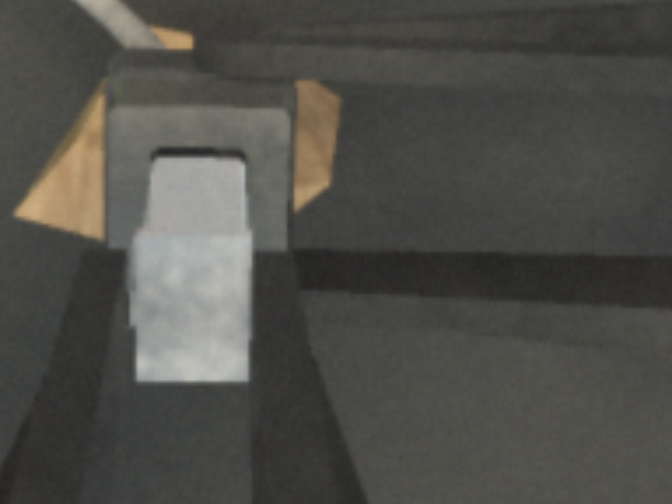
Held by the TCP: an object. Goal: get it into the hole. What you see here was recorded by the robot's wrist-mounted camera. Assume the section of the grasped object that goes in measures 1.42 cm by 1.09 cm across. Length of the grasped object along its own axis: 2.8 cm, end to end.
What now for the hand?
It's lined up and straight, so slide it straight in.
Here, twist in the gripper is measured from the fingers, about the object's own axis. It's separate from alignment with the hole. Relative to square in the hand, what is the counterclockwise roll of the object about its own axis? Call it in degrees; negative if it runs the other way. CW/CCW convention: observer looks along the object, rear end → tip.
0
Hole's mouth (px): (198, 206)
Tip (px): (197, 214)
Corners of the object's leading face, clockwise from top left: (152, 156), (244, 158), (242, 270), (151, 269)
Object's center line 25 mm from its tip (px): (194, 296)
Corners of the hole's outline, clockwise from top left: (150, 146), (247, 148), (244, 264), (149, 263)
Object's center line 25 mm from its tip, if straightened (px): (194, 296)
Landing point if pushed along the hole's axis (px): (198, 206)
